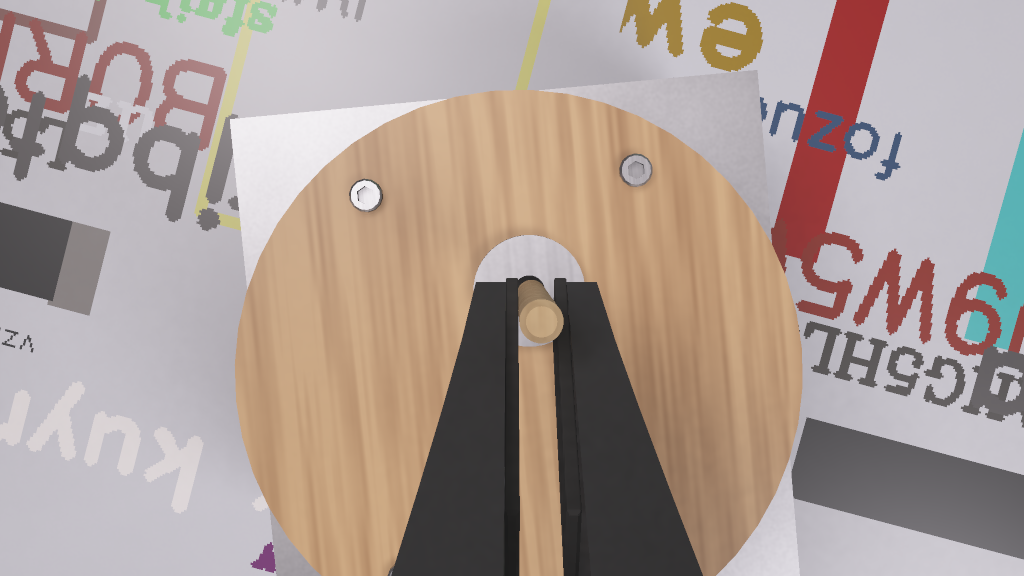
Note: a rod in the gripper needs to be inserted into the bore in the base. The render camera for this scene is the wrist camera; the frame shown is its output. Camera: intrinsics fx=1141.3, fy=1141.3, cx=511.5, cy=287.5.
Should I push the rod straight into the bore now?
Yes. It's lined up and straight, so push it straight in.
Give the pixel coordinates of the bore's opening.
[529, 291]
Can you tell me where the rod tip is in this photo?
[531, 294]
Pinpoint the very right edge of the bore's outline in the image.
[544, 291]
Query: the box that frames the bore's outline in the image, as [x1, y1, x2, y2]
[513, 275, 544, 306]
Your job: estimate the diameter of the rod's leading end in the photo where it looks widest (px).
20 px
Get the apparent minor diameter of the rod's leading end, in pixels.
20 px
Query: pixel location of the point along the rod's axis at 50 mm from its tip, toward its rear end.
[539, 317]
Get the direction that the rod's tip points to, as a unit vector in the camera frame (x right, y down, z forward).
[0.00, -0.04, 1.00]
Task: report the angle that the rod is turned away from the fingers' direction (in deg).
33.5°
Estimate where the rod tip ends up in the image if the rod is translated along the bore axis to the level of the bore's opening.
[530, 291]
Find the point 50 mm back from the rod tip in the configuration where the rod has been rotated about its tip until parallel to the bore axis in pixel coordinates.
[539, 317]
